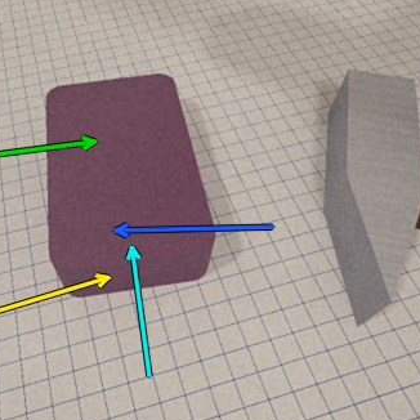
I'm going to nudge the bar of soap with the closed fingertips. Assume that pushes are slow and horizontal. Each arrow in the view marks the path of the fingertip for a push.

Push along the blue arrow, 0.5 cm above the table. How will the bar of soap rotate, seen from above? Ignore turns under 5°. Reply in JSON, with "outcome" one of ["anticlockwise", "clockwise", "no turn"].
{"outcome": "clockwise"}

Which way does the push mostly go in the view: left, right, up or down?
left

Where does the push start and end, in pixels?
From (271, 226) to (116, 230)
